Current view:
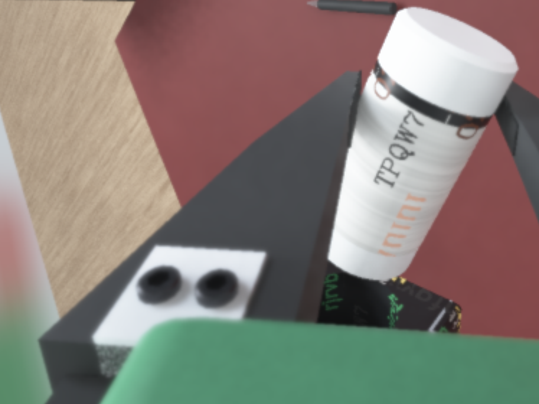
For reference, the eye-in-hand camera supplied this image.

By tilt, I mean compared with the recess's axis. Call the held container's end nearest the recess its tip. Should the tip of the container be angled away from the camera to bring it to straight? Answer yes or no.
no
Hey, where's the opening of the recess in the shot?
(345, 307)
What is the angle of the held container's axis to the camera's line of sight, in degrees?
51.9°
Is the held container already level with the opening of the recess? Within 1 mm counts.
no
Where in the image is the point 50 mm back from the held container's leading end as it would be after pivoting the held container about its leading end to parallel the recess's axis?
(361, 104)
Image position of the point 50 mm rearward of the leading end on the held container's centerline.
(416, 121)
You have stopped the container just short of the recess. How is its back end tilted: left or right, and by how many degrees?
Right, 20.6°
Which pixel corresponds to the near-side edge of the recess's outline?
(344, 351)
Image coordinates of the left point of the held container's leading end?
(312, 223)
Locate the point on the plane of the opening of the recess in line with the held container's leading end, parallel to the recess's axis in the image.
(357, 317)
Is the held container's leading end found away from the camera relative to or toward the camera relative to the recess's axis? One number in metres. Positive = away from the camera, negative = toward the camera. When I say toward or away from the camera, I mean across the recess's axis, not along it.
-0.005
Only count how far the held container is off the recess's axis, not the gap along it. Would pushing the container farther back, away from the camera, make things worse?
No
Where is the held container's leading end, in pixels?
(358, 238)
